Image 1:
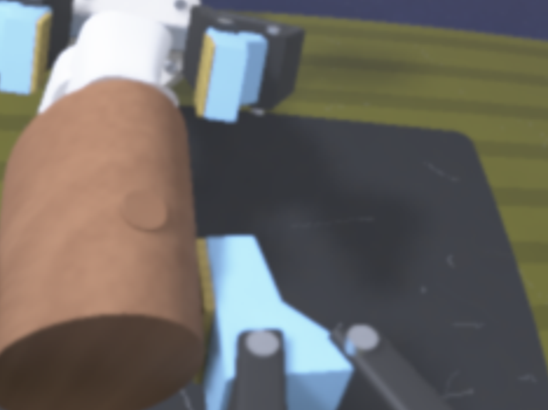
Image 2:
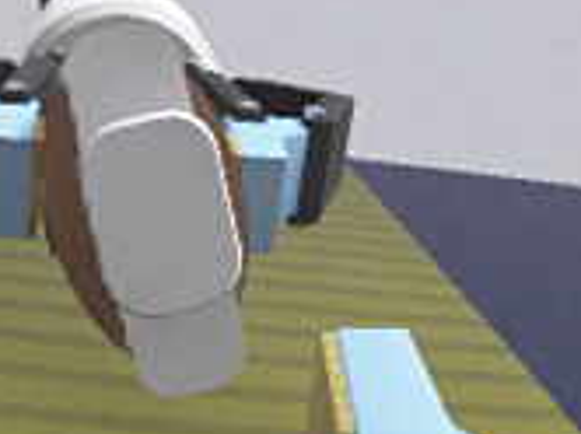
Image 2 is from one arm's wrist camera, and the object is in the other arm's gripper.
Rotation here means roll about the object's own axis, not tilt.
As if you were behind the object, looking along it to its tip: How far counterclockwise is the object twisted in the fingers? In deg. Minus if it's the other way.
-18
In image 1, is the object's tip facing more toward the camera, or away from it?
away
